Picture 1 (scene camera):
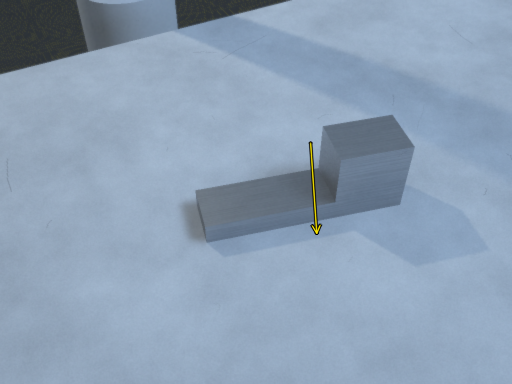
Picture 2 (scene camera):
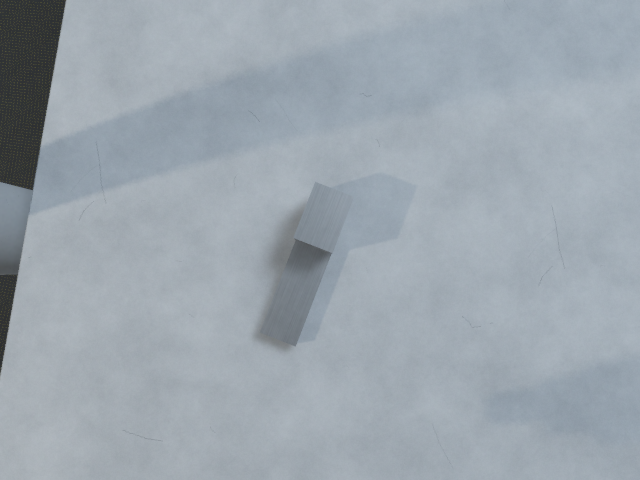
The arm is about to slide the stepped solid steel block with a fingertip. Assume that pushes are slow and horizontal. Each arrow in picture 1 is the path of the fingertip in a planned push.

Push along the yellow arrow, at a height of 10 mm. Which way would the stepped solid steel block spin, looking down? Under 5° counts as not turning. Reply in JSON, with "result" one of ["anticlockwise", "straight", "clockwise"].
{"result": "anticlockwise"}
